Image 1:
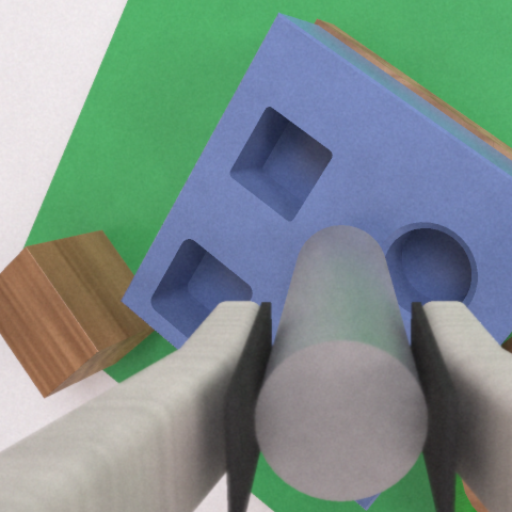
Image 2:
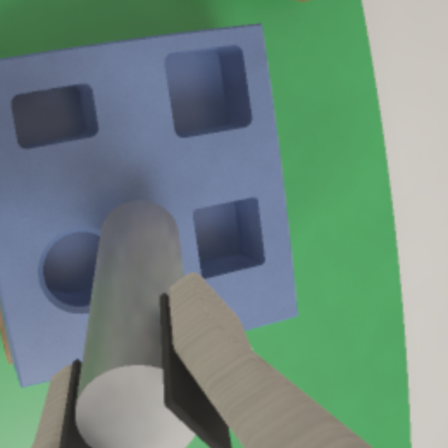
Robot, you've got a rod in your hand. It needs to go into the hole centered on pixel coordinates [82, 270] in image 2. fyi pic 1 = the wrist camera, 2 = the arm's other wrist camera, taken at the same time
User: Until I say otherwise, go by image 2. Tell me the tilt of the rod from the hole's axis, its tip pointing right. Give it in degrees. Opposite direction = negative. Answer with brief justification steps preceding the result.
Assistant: Tip at (139, 237)
50 mm back along its center line: (139, 312)
If it were straight, that would be at (194, 269)
The difference has a component of 51.8 px left
At about 3.76 px/mm, that's 51.8 / 3.76 = 13.8 mm
Its rear end leans asin(13.8 / 50) = 16° that way, so its tip points right
Final answer: +16
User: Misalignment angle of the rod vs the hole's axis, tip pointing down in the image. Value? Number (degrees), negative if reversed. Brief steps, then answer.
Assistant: Tip at (139, 237)
50 mm back along its center line: (139, 312)
If it were straight, that would be at (194, 269)
The difference has a component of 42.2 px down in the image
At about 3.83 px/mm, that's 42.2 / 3.83 = 11.0 mm
Its rear end leans asin(11.0 / 50) = 13° that way, so its tip points up in the image
Final answer: -13
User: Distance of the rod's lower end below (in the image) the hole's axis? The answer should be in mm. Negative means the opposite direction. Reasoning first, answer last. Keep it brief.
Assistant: Tip at (139, 237), hole at (82, 270)
Gap along the axis ≈ 11.7 mm
Pushed straight in, it lands at (130, 231)
Its miss has a component of 36.9 px up in the image
Scale that way ≈ 2.95 px/mm
Offset = 36.9 / 2.95 = 12.5 mm
Final answer: -12.5
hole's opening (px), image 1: (424, 274)
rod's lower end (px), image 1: (341, 269)
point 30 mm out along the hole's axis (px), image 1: (394, 299)
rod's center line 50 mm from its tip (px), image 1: (341, 327)
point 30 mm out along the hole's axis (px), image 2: (102, 292)
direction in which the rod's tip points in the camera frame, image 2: [0.00, -0.37, 0.93]
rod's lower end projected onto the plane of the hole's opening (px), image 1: (355, 262)
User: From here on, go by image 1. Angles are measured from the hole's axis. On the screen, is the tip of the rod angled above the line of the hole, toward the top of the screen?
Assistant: Yes
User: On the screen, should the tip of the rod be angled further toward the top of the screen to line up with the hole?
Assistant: No
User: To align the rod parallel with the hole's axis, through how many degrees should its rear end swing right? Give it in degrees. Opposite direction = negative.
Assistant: -21
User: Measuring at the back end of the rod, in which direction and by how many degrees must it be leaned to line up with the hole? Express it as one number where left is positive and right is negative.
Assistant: +21°
